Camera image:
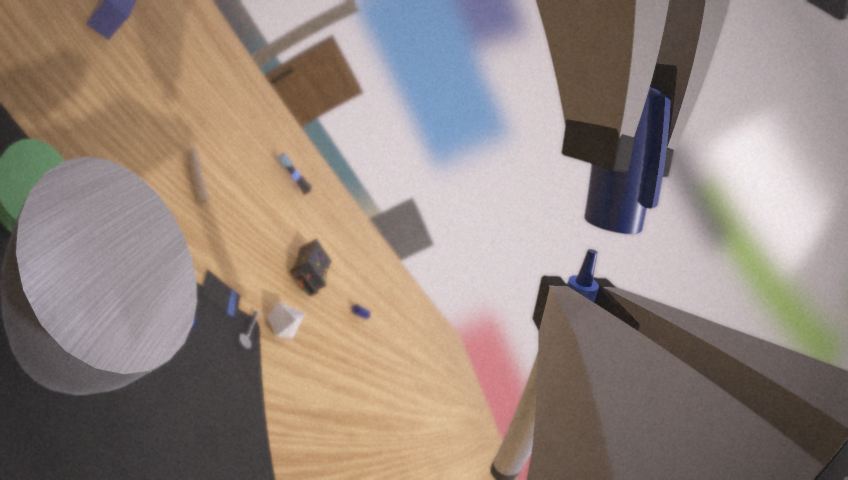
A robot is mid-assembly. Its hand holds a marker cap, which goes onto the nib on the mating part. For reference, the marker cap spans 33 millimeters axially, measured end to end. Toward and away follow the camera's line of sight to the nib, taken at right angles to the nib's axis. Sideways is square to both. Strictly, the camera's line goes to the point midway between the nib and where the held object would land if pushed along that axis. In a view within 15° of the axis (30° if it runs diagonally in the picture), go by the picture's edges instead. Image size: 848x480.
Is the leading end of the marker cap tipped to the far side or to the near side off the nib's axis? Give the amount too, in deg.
0 deg
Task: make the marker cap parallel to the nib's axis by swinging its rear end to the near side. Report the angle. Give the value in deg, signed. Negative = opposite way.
0
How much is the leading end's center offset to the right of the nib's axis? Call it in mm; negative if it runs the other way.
3
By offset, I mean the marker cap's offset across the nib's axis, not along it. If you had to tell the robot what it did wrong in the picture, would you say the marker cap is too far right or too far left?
I'd say it's too far right.
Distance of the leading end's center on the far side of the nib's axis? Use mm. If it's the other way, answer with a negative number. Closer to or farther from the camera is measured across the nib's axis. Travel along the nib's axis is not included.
-4
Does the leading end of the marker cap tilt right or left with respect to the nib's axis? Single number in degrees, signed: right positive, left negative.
3
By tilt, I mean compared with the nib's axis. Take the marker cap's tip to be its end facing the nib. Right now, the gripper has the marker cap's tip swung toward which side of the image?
Right
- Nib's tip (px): (592, 251)
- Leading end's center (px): (613, 224)
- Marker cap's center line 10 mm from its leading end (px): (620, 183)
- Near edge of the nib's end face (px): (592, 252)
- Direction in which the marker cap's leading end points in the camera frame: [-0.02, 0.93, 0.36]
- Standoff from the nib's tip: 10 mm
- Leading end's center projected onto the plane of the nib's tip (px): (603, 259)
